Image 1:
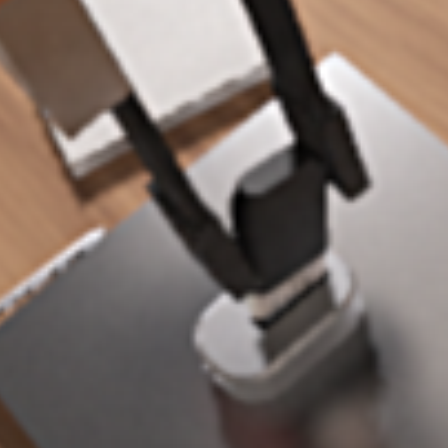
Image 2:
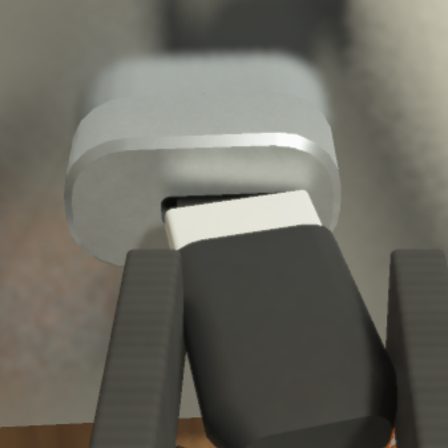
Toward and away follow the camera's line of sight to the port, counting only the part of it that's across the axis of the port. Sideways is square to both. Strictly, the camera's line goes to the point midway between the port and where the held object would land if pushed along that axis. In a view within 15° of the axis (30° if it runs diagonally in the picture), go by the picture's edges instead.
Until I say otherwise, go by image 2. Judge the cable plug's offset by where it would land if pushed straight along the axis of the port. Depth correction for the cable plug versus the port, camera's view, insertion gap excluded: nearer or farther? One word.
farther
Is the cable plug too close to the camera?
Yes.
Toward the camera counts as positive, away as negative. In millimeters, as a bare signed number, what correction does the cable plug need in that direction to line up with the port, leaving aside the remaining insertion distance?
-0.9
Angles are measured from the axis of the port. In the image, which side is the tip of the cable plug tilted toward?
Left
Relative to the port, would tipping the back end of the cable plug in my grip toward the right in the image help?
No
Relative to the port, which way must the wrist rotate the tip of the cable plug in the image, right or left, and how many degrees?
Right, 10 degrees
